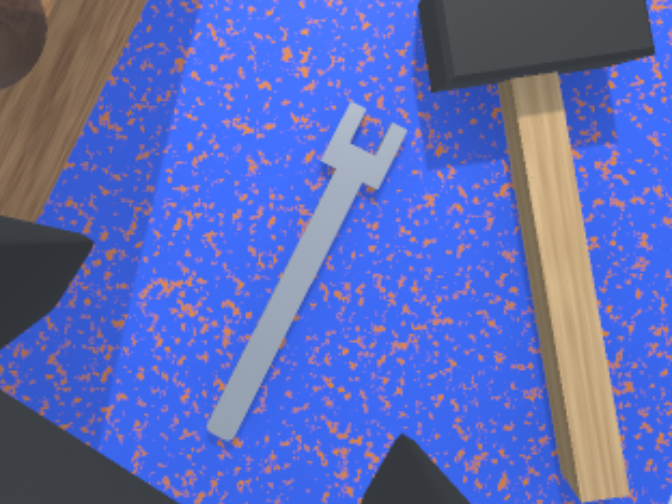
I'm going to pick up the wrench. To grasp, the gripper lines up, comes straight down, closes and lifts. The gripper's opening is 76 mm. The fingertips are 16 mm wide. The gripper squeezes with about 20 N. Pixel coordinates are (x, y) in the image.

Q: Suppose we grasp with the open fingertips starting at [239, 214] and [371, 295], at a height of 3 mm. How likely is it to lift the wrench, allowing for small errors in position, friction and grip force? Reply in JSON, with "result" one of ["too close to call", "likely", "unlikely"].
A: {"result": "likely"}
